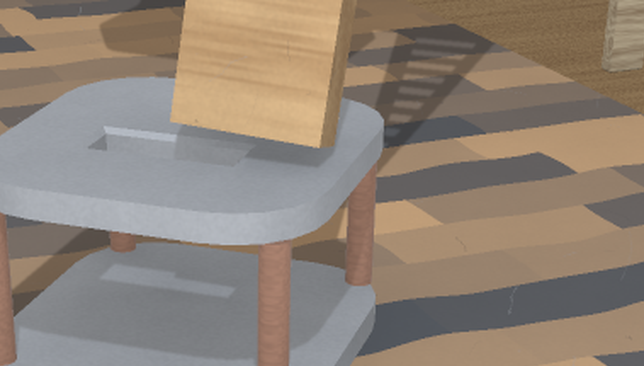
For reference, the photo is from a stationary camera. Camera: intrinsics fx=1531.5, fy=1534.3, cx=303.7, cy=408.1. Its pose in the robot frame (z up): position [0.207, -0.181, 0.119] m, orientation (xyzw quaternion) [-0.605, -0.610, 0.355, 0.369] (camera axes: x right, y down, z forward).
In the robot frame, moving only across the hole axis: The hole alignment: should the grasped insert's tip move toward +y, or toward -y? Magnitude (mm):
14.2 mm -y

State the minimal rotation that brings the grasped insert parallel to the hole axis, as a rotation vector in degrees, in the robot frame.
[8, 15, 0]

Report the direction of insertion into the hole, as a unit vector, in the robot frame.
[0.00, 0.00, -1.00]

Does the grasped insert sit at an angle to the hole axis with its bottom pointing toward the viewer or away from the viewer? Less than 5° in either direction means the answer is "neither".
toward

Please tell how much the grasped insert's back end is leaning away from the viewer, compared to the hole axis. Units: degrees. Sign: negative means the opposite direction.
14

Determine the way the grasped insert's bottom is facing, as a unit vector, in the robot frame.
[0.25, -0.13, -0.96]

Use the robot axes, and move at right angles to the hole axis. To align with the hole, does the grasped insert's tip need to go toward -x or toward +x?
-x

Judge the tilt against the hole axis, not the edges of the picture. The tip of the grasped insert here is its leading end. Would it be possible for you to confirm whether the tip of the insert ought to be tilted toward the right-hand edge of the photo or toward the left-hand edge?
It ought to be tilted toward the right-hand edge.

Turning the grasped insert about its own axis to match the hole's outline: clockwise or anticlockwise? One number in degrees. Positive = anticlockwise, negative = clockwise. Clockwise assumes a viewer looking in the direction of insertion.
0

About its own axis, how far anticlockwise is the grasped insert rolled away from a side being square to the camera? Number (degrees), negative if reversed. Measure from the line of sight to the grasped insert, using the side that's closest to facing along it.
-17

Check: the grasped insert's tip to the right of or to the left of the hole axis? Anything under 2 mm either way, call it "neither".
right

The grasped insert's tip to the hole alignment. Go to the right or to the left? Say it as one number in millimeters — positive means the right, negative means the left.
-13.9

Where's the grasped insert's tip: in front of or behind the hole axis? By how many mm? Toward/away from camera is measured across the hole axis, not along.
5.0 mm in front

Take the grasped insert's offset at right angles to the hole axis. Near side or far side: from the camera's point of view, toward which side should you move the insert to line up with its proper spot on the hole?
Far side

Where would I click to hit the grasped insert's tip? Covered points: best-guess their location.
[252, 134]

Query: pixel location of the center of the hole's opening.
[166, 145]

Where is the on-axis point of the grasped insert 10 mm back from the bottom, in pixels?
[261, 70]

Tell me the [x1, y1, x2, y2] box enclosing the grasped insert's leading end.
[169, 121, 334, 147]

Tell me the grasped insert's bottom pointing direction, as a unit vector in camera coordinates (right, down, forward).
[-0.15, 0.96, 0.23]

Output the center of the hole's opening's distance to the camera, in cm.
25.5 cm

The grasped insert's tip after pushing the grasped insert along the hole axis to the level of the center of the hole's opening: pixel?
[252, 155]

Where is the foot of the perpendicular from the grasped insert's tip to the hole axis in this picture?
[165, 124]

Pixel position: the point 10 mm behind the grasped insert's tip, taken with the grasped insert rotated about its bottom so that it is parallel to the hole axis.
[252, 72]

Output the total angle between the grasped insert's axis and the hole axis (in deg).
17
